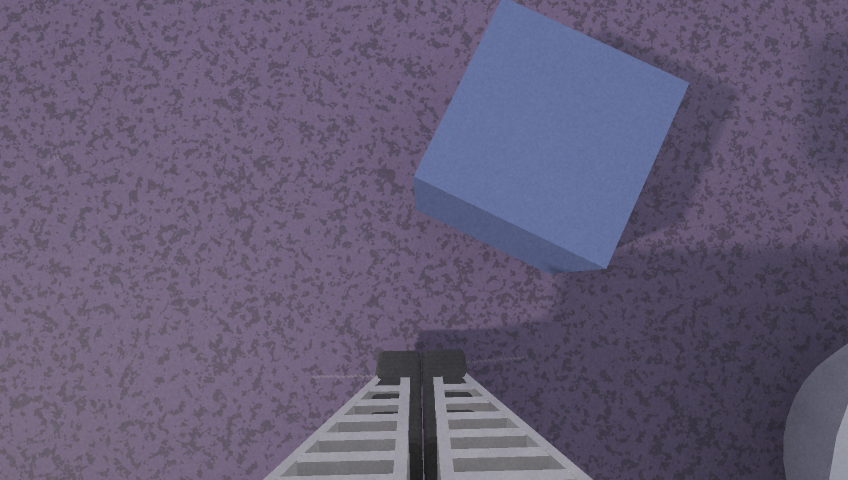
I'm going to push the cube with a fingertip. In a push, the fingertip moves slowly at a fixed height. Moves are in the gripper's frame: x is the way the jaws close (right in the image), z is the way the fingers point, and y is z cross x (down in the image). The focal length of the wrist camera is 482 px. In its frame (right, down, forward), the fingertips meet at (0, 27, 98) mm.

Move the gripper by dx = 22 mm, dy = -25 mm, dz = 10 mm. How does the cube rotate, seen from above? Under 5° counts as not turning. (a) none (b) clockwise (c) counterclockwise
c
